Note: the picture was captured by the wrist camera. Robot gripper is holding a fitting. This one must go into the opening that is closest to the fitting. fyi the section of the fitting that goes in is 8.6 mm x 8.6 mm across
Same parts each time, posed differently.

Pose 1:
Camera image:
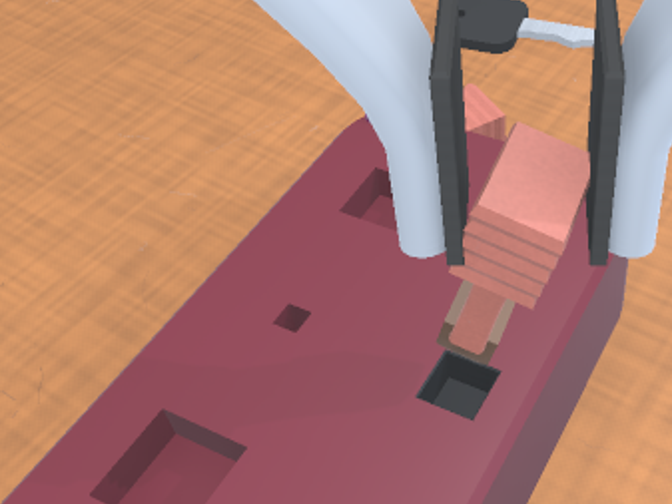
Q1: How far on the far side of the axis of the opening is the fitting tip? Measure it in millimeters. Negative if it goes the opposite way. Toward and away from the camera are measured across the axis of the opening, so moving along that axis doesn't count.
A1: +2.5

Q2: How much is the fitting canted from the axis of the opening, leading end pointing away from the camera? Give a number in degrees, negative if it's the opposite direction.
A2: +10

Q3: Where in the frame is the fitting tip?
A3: (466, 343)

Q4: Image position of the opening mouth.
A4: (458, 383)

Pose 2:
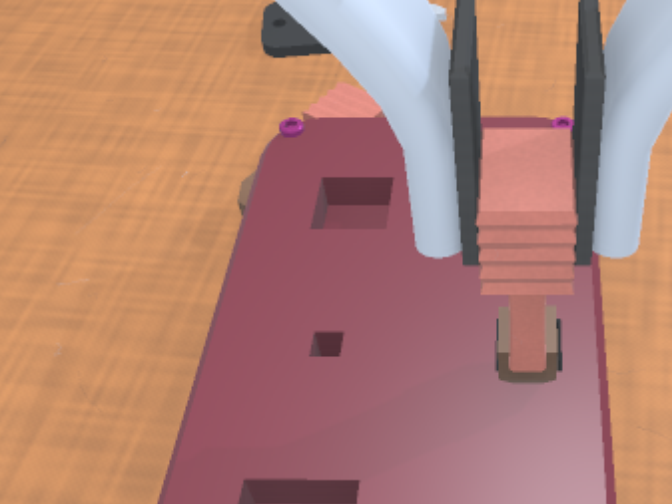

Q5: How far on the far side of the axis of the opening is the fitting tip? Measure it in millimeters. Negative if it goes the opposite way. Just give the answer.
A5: -5.3

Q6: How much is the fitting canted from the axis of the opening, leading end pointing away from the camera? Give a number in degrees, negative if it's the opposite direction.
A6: 0

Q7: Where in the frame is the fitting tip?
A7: (527, 370)

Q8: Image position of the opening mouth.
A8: (528, 344)

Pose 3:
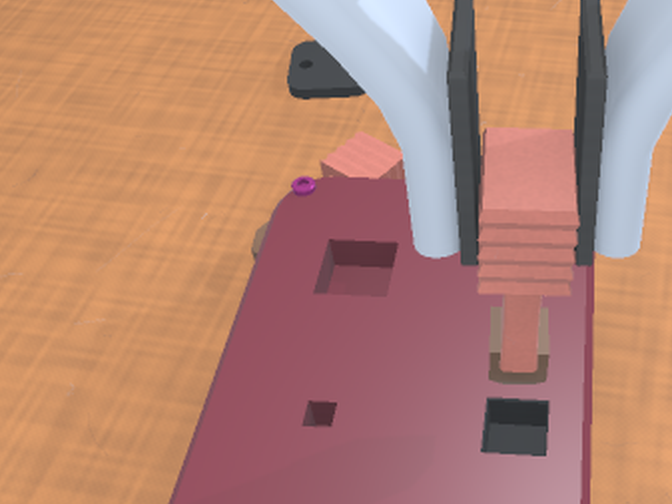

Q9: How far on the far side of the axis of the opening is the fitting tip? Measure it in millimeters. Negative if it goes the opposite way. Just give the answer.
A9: +2.8

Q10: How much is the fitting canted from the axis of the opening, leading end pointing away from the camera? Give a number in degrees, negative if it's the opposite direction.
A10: 0

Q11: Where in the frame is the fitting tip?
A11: (516, 371)

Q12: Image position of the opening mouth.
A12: (515, 426)

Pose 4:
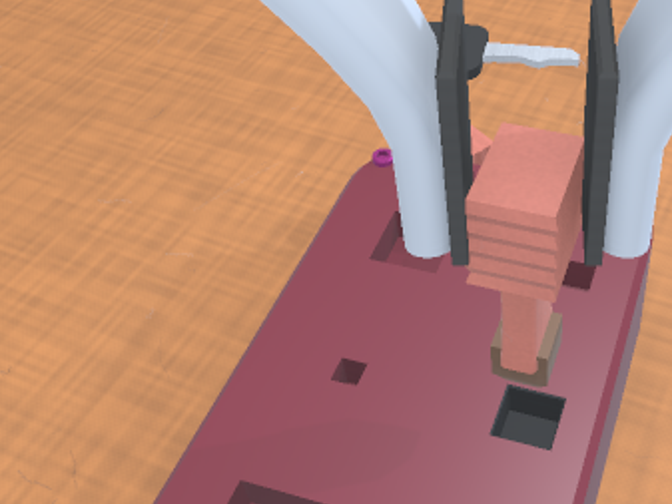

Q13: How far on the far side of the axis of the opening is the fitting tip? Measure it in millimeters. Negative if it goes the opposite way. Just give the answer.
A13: -0.4

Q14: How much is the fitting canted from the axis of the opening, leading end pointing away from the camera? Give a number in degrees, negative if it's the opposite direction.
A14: 0

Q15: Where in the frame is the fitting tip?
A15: (527, 371)

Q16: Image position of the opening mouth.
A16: (528, 416)

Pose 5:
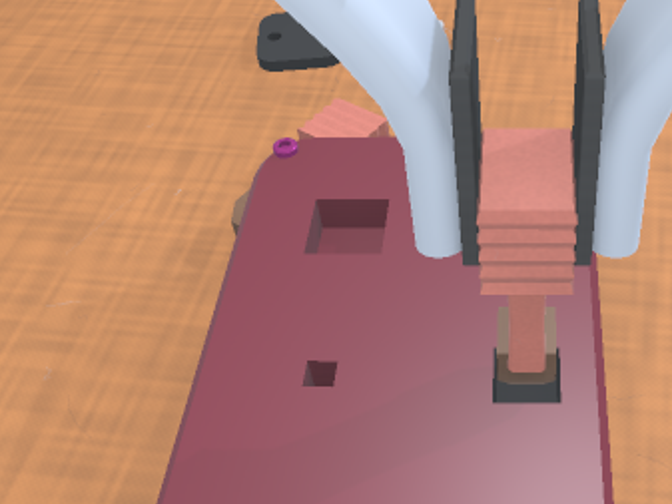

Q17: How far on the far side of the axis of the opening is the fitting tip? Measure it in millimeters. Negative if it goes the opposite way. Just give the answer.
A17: 0.0

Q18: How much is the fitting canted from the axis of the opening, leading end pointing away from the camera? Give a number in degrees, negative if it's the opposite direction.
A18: 0

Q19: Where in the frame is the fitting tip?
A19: (526, 371)

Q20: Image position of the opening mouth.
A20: (526, 374)

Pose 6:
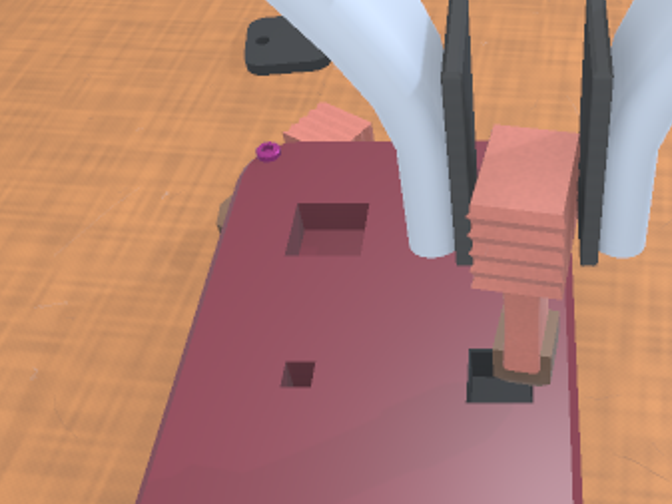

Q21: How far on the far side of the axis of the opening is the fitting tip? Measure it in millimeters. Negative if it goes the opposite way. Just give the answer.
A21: -1.7

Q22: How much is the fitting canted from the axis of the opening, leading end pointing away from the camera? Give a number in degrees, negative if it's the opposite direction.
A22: 0

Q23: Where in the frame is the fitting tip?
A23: (526, 371)

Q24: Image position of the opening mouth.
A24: (500, 375)

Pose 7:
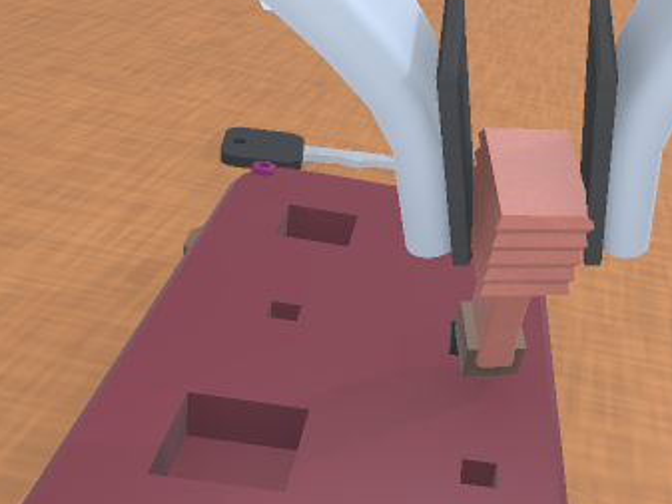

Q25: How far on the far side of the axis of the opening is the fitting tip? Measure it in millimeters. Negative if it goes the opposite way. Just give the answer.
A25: -8.7

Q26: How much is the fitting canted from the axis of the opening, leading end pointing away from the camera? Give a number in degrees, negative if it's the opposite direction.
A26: +22

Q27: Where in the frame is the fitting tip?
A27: (481, 364)

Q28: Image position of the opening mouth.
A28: (481, 341)

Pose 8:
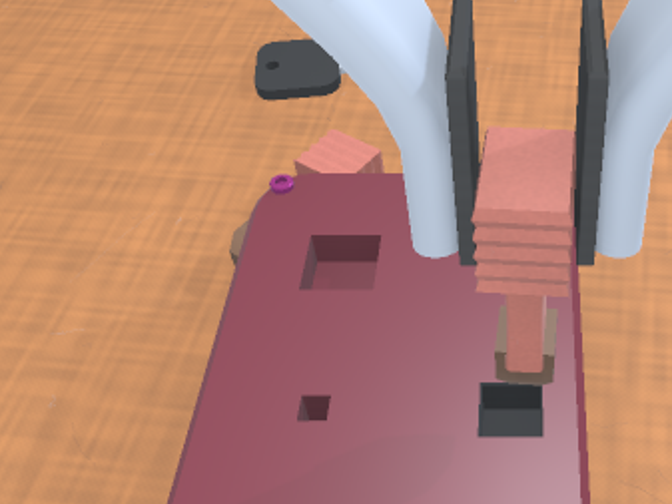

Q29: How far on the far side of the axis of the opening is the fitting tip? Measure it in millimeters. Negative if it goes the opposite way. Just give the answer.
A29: +0.1

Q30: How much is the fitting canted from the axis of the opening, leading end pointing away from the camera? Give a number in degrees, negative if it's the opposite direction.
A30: 0

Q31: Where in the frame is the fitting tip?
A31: (526, 371)

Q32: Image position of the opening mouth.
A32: (510, 409)
